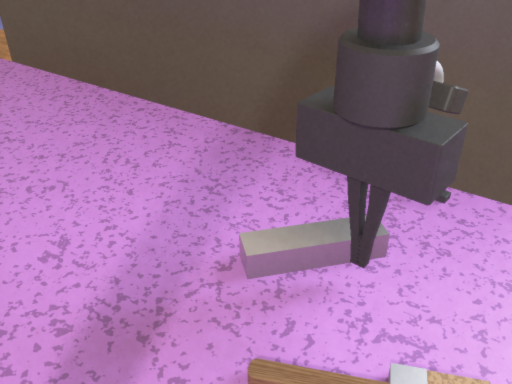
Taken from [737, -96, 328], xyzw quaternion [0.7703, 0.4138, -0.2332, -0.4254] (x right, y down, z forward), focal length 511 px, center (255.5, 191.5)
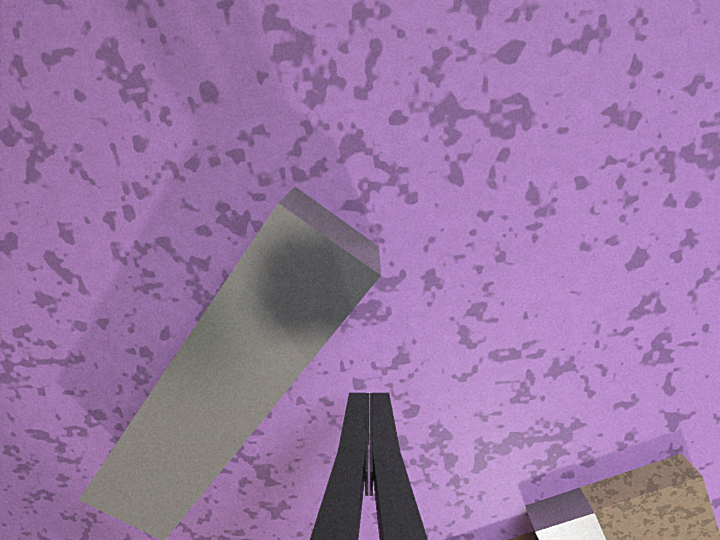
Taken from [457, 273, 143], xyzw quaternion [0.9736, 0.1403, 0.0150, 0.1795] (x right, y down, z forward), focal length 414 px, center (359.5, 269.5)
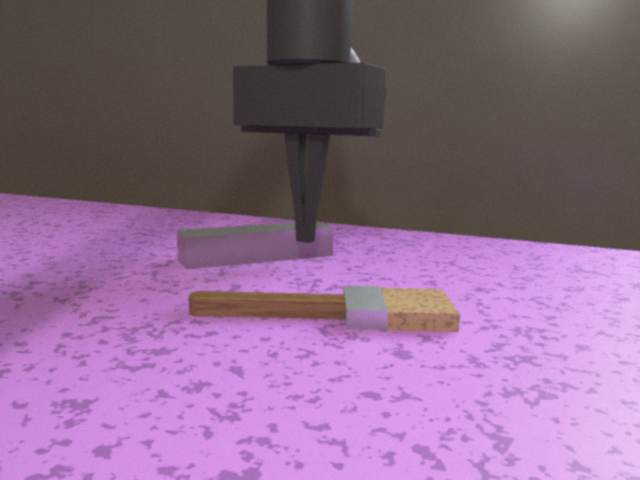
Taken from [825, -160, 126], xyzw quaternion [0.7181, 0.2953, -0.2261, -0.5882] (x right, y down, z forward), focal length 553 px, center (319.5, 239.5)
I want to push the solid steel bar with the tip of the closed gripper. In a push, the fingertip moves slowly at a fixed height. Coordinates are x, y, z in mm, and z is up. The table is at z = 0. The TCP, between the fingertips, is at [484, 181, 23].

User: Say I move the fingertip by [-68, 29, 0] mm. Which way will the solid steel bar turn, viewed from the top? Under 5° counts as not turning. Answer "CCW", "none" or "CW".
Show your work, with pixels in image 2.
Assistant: The push goes from [369, 403] to [188, 279].
In image 2, it goes mostly left.
The center of mass is at [224, 376]. Projected to the push's height, it's at [216, 392].
The push's line passes above the center of mass.
Pushing left, above the center of mass, turns it counterclockwise.
Answer: CCW
